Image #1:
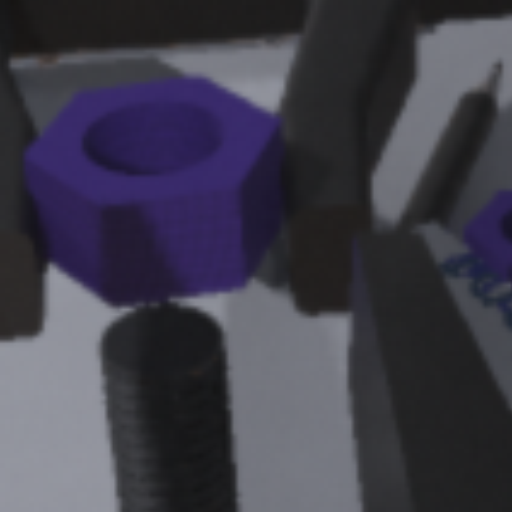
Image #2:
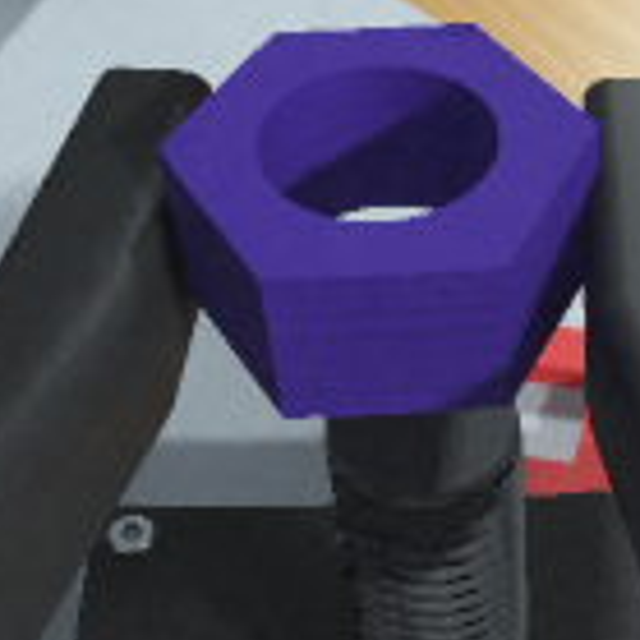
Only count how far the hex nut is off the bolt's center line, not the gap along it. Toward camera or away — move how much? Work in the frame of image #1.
1.0 mm away from the camera.
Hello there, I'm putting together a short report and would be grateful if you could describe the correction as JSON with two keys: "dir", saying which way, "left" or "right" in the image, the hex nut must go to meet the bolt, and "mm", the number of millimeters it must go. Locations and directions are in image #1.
{"dir": "left", "mm": 1.4}
